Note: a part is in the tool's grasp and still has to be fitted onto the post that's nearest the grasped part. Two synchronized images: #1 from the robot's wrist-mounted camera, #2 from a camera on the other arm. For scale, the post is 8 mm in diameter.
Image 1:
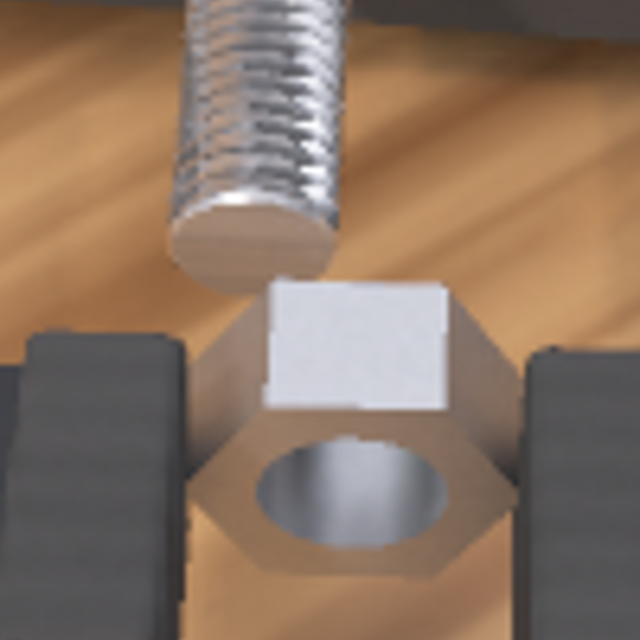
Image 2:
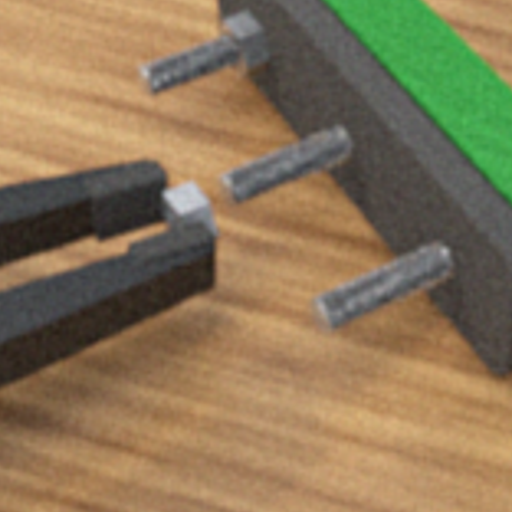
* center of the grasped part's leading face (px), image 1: (357,366)
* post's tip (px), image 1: (252,250)
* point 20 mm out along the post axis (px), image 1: (227,624)
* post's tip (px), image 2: (225,191)
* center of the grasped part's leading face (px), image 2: (204,214)
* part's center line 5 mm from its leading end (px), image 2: (182,223)
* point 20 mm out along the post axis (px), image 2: (138,226)
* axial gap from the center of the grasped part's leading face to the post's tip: 7 mm
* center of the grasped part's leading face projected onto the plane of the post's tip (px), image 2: (235,201)
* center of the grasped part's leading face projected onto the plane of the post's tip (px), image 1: (362,237)
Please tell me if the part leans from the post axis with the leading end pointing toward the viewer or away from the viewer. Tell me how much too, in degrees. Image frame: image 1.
0°
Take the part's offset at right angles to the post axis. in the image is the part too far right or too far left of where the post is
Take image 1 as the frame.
too far right
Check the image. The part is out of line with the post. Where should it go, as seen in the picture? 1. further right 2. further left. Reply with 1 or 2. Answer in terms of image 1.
2
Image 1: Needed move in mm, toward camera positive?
-1 mm
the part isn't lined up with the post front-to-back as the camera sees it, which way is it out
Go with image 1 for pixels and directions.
forward, toward the camera
